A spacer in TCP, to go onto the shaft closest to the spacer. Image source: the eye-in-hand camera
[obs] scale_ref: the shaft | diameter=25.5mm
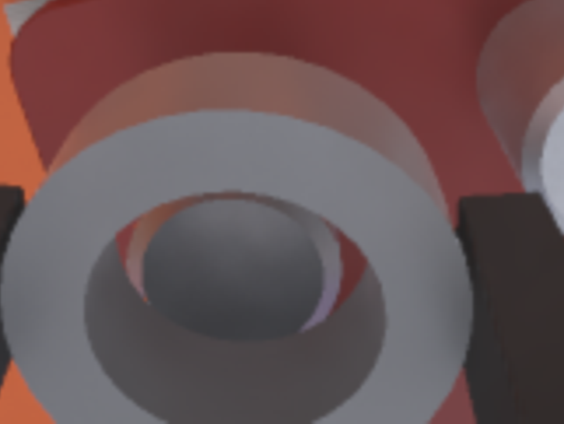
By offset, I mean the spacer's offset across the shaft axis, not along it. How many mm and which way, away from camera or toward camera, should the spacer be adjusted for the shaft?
7 mm away from the camera.
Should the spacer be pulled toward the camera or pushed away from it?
pushed
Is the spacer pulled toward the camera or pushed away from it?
pulled
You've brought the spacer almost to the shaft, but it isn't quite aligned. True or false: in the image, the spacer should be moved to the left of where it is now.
True
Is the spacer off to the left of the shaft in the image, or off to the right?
It's off to the right.
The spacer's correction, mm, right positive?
-1 mm
